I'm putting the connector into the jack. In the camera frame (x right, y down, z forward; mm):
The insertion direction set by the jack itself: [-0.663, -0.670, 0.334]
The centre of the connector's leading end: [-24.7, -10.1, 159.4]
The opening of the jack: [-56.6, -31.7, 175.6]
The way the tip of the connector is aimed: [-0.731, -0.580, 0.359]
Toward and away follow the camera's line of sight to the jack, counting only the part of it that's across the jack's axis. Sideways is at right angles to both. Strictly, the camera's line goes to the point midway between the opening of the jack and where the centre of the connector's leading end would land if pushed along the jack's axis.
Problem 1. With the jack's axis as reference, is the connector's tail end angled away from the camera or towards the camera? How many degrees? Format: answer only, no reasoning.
2.3° towards
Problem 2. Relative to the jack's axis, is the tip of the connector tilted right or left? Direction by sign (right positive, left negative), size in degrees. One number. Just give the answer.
-6.2
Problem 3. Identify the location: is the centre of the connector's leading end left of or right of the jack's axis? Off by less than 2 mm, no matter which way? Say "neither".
right
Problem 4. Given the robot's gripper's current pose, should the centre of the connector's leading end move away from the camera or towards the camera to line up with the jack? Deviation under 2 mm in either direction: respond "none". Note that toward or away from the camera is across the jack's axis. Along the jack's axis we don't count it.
away
